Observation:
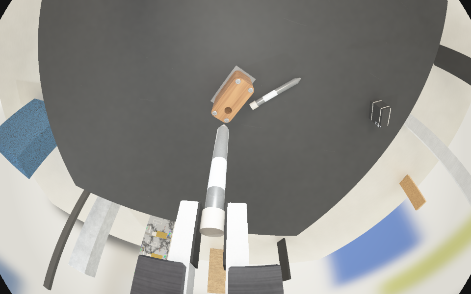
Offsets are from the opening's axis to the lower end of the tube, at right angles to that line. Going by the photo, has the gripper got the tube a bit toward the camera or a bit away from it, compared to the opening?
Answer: A bit toward the camera, 23.0 mm.

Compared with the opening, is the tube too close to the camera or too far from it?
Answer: Too close

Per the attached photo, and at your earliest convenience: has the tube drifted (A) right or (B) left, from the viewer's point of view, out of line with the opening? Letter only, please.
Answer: B

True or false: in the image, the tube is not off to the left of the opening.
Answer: False
